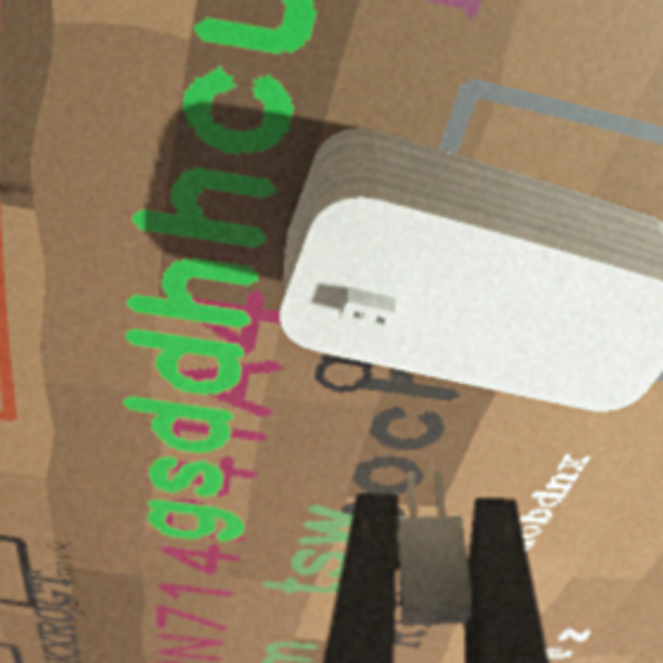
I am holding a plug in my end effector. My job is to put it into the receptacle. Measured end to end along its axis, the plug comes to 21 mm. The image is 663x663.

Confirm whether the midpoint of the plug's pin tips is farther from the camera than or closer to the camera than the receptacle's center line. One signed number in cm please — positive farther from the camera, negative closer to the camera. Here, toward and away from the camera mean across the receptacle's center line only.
0.3
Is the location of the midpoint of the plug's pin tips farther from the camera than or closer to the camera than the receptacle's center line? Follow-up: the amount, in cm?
Farther, 0.3 cm
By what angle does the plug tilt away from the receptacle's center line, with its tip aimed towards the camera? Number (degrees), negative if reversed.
0
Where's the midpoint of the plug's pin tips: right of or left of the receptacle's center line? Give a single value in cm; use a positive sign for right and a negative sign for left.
0.6
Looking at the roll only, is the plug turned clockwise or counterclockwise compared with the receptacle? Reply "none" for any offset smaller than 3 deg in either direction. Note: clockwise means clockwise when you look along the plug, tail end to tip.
Counterclockwise
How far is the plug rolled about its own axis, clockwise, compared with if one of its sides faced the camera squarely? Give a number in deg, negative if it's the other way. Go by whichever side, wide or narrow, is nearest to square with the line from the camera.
5
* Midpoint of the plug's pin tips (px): [424, 473]
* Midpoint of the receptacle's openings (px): [368, 318]
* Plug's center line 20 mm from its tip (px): [436, 608]
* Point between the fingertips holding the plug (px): [432, 555]
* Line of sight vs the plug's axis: 53 deg
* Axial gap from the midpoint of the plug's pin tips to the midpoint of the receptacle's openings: 2.7 cm
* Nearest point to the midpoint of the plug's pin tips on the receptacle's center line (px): [373, 462]
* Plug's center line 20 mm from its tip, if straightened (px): [436, 608]
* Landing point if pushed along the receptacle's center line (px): [412, 330]
